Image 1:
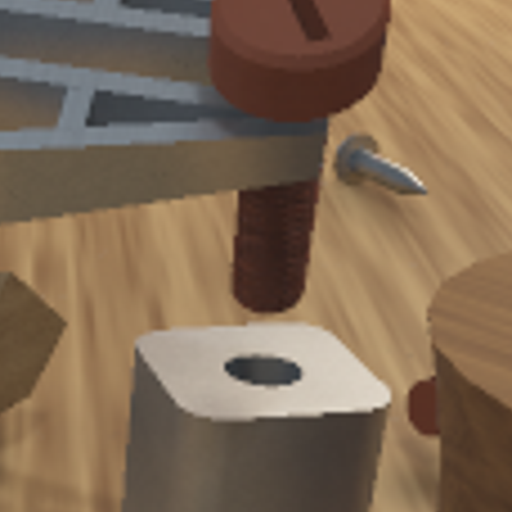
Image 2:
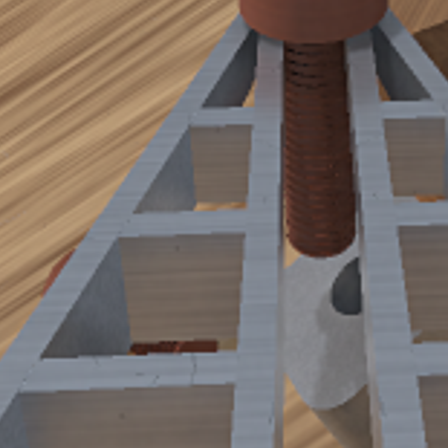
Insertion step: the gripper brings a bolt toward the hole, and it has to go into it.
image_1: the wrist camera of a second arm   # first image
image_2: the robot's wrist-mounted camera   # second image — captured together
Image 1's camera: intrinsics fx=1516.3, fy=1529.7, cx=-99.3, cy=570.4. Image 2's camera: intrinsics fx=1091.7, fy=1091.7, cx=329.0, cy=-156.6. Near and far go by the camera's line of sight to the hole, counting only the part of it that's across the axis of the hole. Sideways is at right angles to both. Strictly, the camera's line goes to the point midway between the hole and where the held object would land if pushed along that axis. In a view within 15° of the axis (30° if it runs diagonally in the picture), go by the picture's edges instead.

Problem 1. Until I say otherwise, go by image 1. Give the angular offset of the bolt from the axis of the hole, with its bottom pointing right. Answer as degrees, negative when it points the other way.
0
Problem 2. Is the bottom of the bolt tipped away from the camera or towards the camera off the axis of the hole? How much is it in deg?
Away, 29°
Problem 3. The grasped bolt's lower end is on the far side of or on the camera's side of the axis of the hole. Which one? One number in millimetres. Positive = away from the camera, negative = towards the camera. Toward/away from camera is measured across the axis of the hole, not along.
0.1
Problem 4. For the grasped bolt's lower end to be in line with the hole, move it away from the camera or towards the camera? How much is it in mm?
Towards, 0.1 mm
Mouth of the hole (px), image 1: (263, 370)
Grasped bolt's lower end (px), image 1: (267, 287)
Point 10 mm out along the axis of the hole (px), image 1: (272, 300)
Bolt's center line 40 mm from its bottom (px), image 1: (295, 44)
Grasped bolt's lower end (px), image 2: (321, 234)
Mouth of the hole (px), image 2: (362, 282)
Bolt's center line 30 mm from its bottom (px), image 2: (315, 53)
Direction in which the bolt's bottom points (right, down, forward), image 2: [0.02, 0.92, 0.39]
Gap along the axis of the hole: 11.6 mm
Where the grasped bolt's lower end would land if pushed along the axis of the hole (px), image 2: (362, 287)
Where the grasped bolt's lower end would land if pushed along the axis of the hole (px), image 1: (256, 369)
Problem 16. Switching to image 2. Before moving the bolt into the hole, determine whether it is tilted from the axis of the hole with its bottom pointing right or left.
Left
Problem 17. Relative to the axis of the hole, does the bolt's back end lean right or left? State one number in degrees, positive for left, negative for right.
-26
